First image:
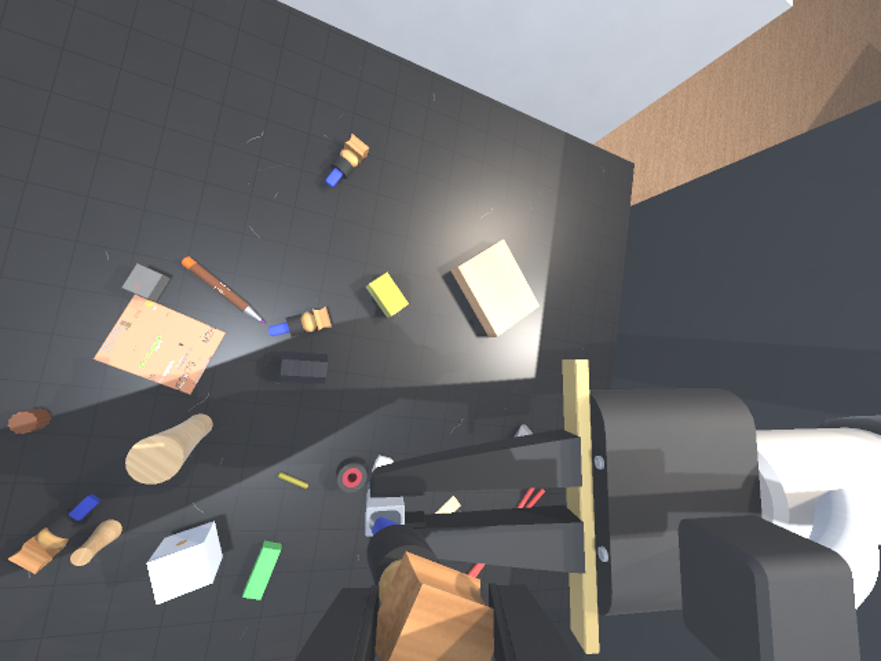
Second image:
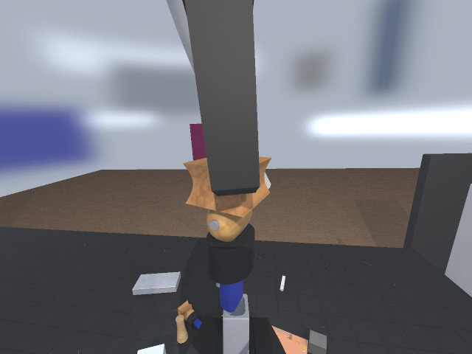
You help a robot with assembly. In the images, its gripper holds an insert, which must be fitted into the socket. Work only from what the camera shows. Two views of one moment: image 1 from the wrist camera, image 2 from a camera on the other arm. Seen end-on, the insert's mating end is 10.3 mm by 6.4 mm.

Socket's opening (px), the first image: (385, 521)
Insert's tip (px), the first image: (385, 527)
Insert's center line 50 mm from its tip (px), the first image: (433, 625)
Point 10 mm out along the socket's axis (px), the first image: (385, 534)
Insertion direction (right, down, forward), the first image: [-0.17, 0.08, 0.98]
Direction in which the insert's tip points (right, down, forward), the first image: [-0.36, 0.07, 0.93]
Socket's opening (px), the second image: (235, 304)
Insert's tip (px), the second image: (232, 302)
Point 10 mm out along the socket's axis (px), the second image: (235, 280)
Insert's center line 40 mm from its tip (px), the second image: (231, 210)
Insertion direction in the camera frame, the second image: [0.00, 1.00, 0.07]
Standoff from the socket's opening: 1 mm
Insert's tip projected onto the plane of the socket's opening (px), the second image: (232, 304)
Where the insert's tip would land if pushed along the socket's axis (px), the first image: (385, 525)
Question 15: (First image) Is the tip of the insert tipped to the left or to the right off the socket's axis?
Left
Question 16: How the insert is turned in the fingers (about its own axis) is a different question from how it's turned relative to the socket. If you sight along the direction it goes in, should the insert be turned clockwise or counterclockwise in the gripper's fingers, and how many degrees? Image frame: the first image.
Counterclockwise, 29 degrees
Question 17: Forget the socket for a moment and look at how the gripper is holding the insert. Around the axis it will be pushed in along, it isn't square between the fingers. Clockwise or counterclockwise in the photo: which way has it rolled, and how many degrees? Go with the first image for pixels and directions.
clockwise, 29 degrees
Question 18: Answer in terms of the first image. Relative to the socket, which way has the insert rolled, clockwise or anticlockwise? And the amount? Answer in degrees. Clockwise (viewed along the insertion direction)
Clockwise, 28°
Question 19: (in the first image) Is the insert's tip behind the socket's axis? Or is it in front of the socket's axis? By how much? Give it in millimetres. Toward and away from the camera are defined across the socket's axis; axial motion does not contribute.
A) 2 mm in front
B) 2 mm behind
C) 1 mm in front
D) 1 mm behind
B
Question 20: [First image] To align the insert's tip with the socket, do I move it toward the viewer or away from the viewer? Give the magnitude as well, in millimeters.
Toward, 2 mm
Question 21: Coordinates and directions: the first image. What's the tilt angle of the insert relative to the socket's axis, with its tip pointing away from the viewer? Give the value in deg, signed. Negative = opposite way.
-1
